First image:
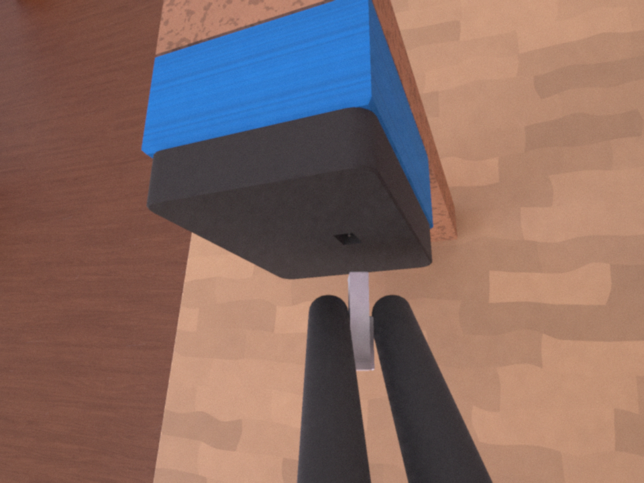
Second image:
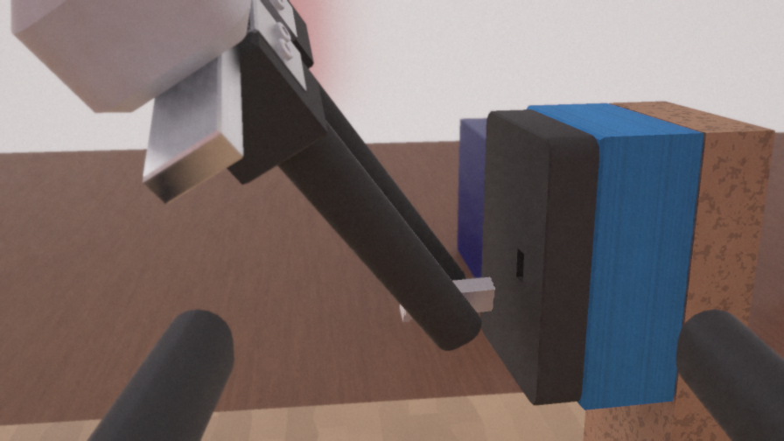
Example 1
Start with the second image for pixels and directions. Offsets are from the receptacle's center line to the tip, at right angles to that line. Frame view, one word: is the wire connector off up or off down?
down

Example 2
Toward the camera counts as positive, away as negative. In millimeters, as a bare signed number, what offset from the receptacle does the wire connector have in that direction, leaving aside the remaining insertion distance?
-3.0

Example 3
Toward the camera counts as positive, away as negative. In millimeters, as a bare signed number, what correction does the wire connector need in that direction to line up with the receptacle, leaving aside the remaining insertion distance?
3.0
